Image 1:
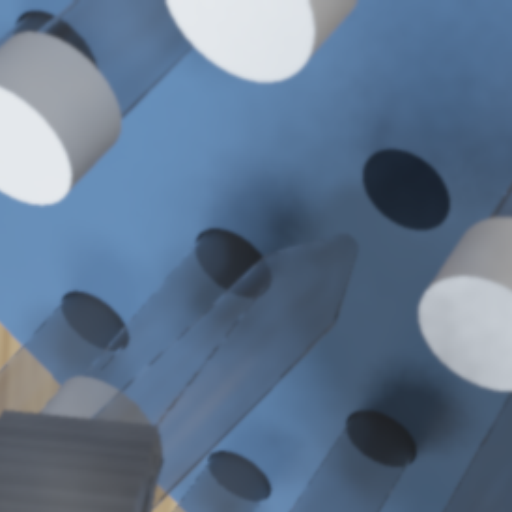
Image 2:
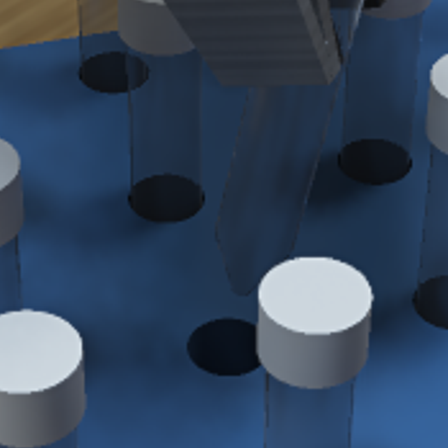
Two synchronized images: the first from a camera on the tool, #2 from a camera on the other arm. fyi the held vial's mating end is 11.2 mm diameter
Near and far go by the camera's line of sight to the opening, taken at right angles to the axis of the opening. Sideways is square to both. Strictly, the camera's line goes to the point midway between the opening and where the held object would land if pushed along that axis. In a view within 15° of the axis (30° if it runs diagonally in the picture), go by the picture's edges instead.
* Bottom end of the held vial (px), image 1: [349, 243]
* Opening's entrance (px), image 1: [406, 190]
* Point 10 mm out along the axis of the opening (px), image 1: [371, 238]
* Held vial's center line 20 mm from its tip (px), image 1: [244, 344]
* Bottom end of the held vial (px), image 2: [241, 289]
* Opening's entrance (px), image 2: [228, 346]
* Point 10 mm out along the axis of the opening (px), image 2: [229, 295]
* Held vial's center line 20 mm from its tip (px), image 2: [269, 182]
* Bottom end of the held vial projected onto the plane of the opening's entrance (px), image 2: [239, 351]
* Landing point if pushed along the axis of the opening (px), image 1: [392, 185]
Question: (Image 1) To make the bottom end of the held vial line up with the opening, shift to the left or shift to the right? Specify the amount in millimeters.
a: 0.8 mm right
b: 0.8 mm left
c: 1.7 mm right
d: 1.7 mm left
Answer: c
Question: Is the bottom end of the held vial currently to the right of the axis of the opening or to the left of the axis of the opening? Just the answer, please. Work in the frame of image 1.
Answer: Left
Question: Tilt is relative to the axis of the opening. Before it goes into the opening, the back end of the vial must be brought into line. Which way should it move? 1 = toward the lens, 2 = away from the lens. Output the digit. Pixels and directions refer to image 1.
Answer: 1
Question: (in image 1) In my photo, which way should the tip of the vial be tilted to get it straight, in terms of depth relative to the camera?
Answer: Away from the camera
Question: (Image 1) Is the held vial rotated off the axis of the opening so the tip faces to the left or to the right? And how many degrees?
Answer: 7° right
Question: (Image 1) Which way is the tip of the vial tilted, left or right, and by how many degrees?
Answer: Right, 7 degrees
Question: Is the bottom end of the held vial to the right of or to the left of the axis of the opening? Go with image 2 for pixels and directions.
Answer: Right
